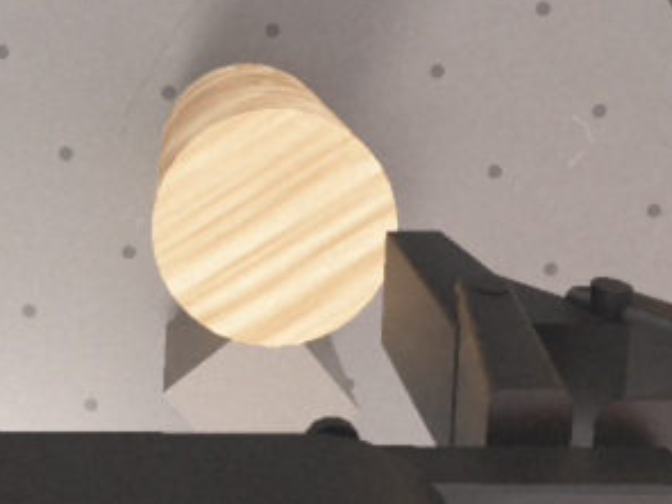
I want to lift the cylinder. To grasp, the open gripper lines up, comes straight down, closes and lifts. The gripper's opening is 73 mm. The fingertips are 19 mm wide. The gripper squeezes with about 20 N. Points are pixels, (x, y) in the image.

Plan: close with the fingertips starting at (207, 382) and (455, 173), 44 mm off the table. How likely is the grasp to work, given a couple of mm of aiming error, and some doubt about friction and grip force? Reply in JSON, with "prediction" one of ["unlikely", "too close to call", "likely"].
{"prediction": "unlikely"}
